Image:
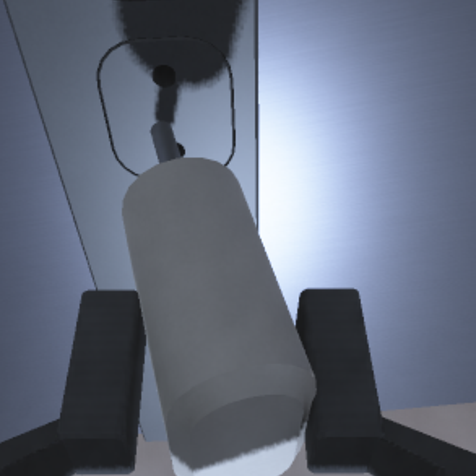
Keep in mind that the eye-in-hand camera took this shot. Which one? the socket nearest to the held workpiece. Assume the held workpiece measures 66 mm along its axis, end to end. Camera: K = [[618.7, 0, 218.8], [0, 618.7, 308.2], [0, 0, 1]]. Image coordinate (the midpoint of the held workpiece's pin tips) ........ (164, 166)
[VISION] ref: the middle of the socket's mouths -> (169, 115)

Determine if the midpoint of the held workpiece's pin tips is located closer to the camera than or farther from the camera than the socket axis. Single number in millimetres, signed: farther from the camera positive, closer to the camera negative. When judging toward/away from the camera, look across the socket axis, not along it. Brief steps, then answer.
Tip at (164, 166), socket at (169, 115)
Gap along the axis ≈ 13.6 mm
Pushed straight in, it lands at (168, 128)
Its miss has a component of 12.5 px farther from the camera
Scale that way ≈ 3.84 px/mm
Offset = 12.5 / 3.84 = 3.3 mm
Answer: 3.3

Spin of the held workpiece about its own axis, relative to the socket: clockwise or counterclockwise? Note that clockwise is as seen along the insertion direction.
Clockwise

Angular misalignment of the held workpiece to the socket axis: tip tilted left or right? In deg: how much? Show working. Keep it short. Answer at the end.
Tip at (164, 166)
50 mm back along its center line: (220, 361)
If it were straight, that would be at (147, 364)
The difference has a component of 73.1 px right
At about 6.16 px/mm, that's 73.1 / 6.16 = 11.9 mm
Its tail end leans asin(11.9 / 50) = 14° that way, so its tip points left
Answer: 14 degrees left

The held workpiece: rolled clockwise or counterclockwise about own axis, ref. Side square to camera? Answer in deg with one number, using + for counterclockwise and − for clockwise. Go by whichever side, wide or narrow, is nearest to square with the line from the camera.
-8

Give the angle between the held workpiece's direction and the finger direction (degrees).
14

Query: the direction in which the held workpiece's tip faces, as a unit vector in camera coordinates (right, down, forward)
[-0.24, -0.77, 0.59]

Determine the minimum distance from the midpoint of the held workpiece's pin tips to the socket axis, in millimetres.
3.3
